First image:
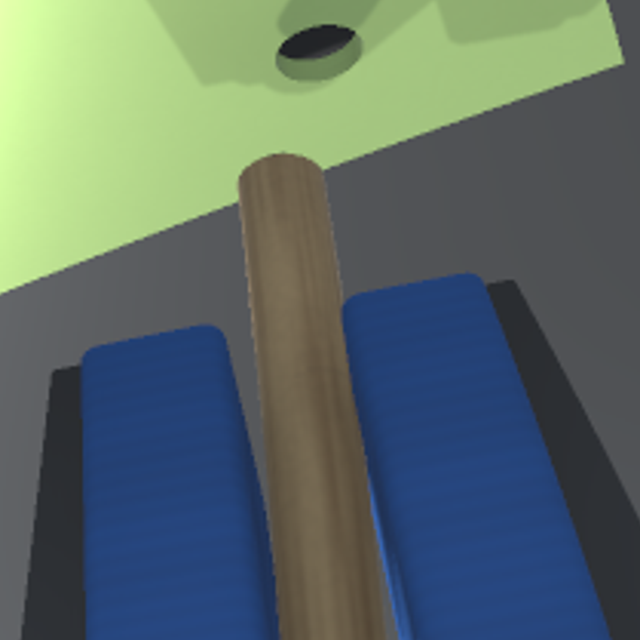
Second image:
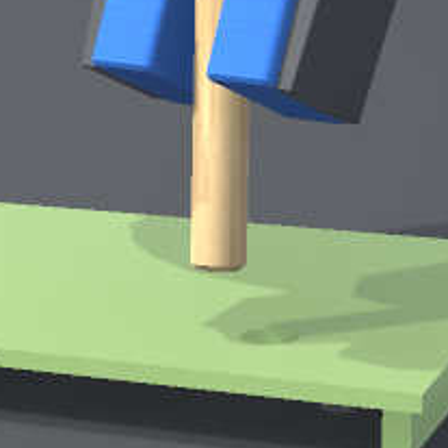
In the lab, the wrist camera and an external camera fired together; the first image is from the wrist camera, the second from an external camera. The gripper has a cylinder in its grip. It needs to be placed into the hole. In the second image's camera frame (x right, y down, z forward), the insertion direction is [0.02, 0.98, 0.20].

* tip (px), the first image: (279, 175)
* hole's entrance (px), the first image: (319, 54)
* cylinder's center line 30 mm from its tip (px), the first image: (327, 578)
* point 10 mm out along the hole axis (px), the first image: (350, 170)
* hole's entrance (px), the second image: (269, 336)
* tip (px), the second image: (218, 269)
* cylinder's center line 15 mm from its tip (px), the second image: (220, 130)
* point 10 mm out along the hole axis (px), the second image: (269, 246)
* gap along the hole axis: 7.4 mm
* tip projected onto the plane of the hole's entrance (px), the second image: (218, 335)
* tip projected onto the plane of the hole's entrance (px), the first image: (260, 91)

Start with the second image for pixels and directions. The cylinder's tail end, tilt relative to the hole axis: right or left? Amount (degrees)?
right, 1°

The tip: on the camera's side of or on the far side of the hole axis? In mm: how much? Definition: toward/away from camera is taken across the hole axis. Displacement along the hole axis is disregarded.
far side, 0.2 mm

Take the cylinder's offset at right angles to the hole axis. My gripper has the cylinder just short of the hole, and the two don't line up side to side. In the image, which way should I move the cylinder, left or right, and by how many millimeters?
Right, 5.5 mm

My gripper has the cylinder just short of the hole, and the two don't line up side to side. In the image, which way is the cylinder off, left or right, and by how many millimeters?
Left, 5.5 mm

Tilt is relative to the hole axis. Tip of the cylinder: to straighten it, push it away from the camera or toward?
Away

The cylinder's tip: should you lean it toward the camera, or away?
away

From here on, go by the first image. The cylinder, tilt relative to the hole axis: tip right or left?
right

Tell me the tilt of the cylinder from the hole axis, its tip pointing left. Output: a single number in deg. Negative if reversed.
-4
